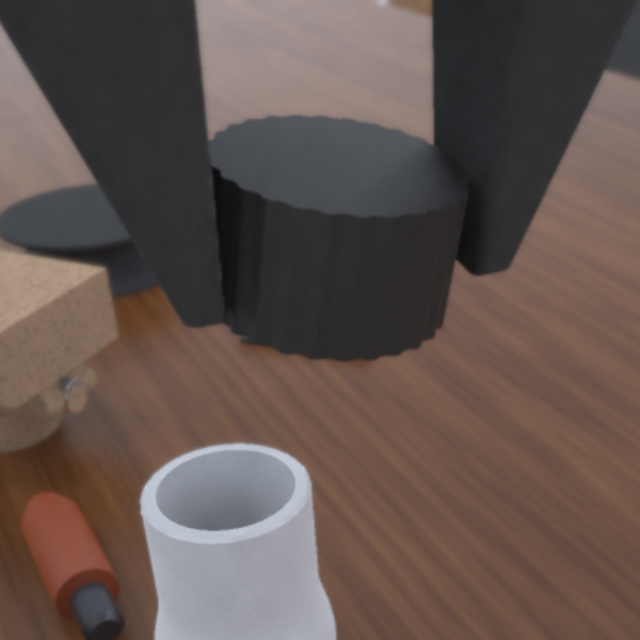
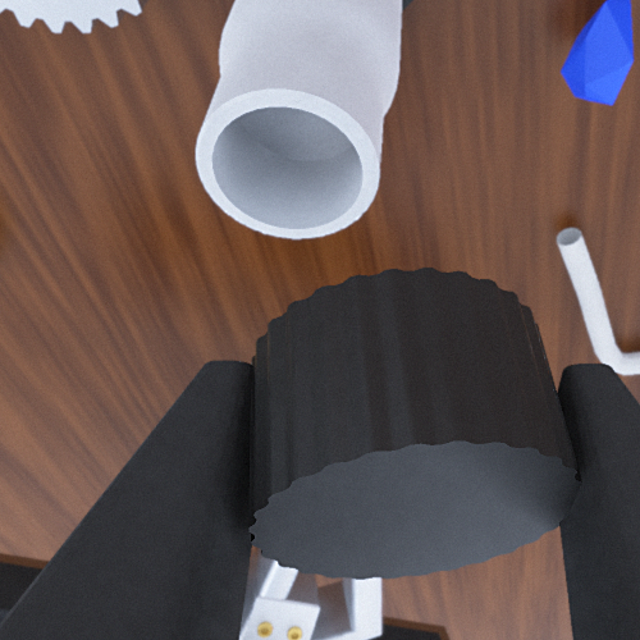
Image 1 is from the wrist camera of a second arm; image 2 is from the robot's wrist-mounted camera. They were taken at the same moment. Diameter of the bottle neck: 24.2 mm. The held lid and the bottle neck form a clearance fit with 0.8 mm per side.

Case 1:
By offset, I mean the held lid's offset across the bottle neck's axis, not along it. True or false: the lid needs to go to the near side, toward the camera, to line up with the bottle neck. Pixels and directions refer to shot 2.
True
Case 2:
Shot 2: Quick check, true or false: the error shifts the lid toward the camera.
False
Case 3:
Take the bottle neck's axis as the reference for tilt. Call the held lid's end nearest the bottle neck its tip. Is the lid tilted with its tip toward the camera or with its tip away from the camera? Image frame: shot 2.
It's tilted 5.0° with its tip toward the camera.
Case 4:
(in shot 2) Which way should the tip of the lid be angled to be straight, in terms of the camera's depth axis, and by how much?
Away from the camera, 5.0°
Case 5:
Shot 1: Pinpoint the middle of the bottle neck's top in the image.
(226, 488)
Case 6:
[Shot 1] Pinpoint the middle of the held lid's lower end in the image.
(324, 296)
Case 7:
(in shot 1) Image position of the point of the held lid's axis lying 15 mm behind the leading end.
(337, 186)
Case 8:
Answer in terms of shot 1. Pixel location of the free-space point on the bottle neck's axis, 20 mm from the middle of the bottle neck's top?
(209, 364)
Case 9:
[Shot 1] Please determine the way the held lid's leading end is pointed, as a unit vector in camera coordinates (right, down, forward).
[-0.14, 0.81, 0.58]
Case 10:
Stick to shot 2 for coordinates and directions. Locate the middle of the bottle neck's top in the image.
(288, 172)
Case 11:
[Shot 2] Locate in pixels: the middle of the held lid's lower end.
(398, 361)
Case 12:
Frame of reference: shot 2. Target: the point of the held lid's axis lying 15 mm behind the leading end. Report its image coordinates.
(415, 489)
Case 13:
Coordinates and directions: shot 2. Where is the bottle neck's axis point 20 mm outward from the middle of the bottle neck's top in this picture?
(266, 276)
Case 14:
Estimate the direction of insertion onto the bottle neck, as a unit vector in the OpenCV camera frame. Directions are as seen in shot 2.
[-0.01, -0.70, 0.71]
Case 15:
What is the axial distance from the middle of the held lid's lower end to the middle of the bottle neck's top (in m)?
0.0287 m
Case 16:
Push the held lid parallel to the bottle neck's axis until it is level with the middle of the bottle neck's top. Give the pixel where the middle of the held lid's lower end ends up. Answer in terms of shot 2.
(402, 199)
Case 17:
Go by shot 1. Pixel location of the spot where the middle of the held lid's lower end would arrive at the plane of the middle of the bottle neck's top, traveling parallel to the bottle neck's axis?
(336, 479)
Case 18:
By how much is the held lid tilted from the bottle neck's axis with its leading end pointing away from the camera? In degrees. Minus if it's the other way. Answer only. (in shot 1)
4.3
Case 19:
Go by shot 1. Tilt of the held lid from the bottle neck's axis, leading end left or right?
Left
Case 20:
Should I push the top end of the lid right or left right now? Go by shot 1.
Left
